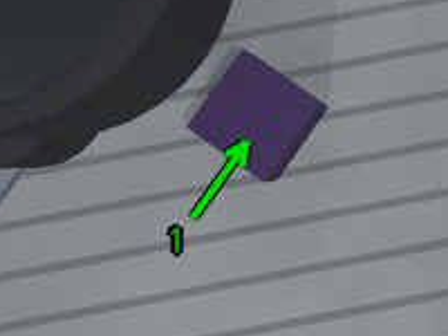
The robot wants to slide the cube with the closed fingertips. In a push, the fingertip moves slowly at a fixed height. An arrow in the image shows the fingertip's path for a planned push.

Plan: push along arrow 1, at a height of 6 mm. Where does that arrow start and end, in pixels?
From (194, 215) to (245, 143)

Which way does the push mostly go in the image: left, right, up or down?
up

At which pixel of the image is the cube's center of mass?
(260, 116)

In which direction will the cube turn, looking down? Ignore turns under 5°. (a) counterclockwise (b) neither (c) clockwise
b
